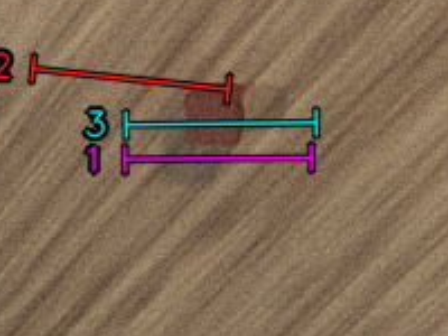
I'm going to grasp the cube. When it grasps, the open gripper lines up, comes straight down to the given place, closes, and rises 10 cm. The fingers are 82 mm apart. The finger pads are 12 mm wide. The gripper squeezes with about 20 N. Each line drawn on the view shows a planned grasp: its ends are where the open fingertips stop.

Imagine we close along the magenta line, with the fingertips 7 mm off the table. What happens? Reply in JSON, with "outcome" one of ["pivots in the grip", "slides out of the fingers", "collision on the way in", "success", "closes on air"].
{"outcome": "closes on air"}
